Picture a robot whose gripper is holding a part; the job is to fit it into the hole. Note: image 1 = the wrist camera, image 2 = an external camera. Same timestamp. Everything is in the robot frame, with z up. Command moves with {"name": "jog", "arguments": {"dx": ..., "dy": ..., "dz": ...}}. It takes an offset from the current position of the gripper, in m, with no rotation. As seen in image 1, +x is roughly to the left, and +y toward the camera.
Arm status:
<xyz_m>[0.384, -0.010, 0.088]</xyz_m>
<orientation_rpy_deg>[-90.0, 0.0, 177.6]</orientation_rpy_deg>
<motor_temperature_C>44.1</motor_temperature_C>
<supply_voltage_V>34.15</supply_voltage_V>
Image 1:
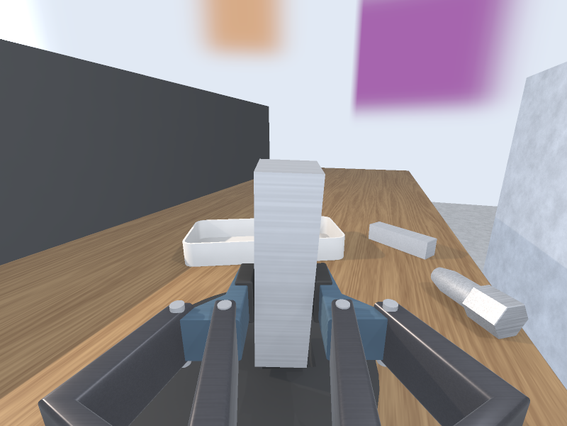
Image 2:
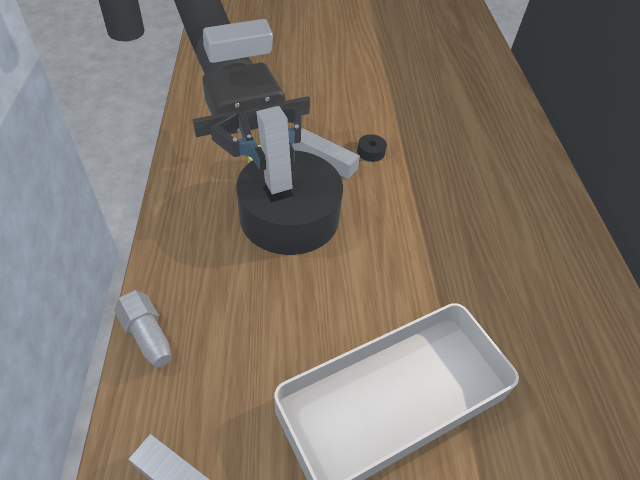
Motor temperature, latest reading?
44.1 C

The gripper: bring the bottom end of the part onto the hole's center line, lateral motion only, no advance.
{"name": "jog", "arguments": {"dx": -0.003, "dy": -0.004, "dz": 0.000}}

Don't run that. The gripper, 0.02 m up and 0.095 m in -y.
{"name": "jog", "arguments": {"dx": 0.000, "dy": -0.095, "dz": 0.020}}
